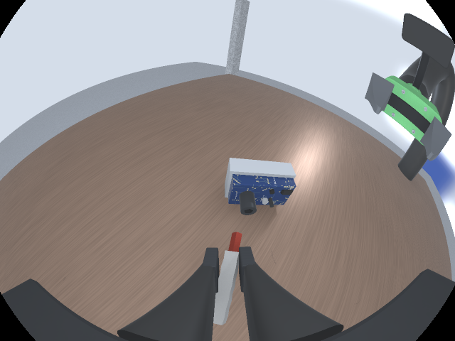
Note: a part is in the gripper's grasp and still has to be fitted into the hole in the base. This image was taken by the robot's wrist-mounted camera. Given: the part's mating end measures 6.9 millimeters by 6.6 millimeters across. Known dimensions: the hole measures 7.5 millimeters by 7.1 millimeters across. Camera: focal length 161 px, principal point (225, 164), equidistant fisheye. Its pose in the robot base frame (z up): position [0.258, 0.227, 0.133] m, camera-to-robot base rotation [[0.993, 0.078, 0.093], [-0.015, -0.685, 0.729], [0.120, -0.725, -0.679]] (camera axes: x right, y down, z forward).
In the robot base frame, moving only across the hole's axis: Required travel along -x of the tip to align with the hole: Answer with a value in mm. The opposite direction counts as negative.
-12
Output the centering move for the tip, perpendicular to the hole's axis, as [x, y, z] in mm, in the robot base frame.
[12.3, 0.0, -8.7]
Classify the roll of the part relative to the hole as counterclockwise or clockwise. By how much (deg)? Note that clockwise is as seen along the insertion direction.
Hard to tell from this view: somewhere between 1° counterclockwise and 48° counterclockwise. I'd look again from closer, or from another side.
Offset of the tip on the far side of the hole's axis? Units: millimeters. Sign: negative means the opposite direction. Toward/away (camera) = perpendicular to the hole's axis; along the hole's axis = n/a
-11
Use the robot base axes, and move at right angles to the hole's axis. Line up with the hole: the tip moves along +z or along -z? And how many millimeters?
9 mm -z
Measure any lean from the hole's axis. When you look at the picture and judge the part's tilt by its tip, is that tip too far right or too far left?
The tip is too far right.
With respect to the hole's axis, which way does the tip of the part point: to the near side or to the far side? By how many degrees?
2° to the far side
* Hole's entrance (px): (248, 211)
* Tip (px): (237, 233)
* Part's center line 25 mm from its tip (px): (230, 268)
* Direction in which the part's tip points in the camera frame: [0.21, -0.66, 0.72]
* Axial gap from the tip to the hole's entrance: 24 mm
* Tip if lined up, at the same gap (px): (251, 238)
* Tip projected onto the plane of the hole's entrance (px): (235, 205)
